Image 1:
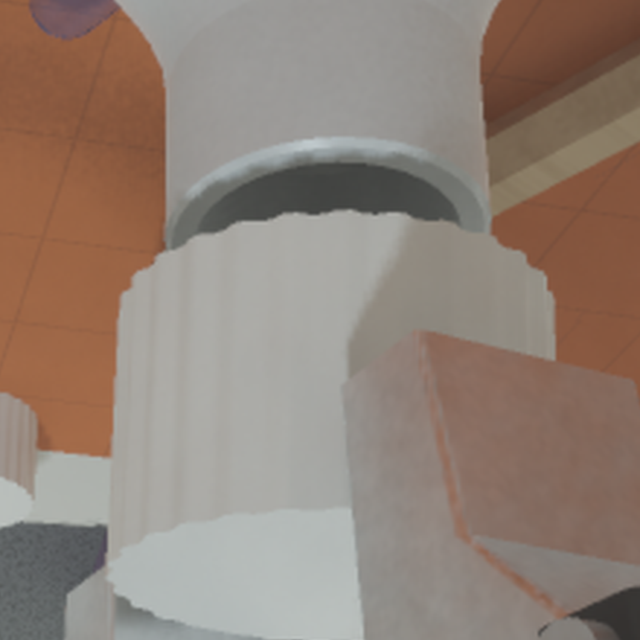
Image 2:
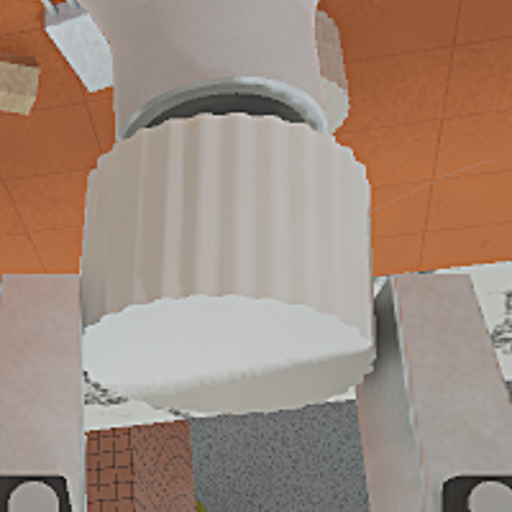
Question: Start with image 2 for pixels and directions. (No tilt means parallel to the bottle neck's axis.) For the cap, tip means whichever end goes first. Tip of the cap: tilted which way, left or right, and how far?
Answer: 6° to the right
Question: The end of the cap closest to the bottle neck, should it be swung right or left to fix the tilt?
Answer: It should be swung left.
